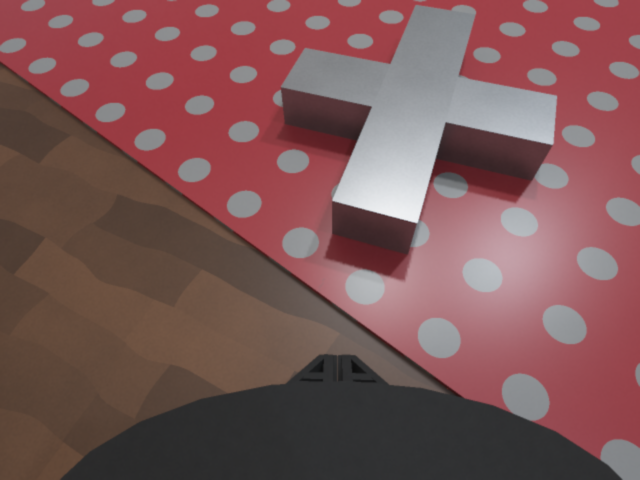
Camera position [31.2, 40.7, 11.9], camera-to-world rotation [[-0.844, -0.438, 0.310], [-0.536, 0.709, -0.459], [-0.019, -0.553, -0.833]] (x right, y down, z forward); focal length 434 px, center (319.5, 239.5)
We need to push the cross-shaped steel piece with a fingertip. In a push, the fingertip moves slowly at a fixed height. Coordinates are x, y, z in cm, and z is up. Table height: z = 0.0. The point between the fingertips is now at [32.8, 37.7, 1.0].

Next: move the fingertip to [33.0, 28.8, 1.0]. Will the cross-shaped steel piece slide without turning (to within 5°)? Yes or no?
No

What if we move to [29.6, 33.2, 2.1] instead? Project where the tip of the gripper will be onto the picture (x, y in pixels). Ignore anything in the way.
[537, 272]

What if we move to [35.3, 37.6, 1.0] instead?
[262, 317]
